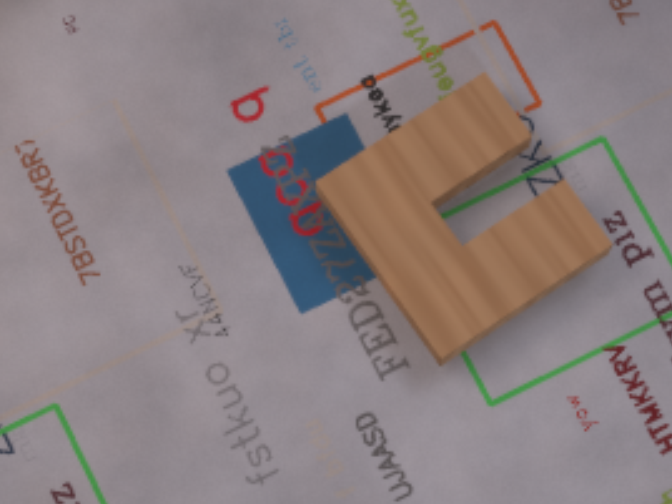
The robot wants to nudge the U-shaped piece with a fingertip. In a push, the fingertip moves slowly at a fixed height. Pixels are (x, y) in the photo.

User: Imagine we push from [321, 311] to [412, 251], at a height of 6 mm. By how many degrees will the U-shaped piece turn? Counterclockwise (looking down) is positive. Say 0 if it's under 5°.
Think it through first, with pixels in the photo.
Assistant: In the photo, it goes mostly right.
The center of mass is at [456, 221].
The push's line passes through the center of mass.
Pushing right, through the center of mass, slides it with almost no turn.
Answer: 0
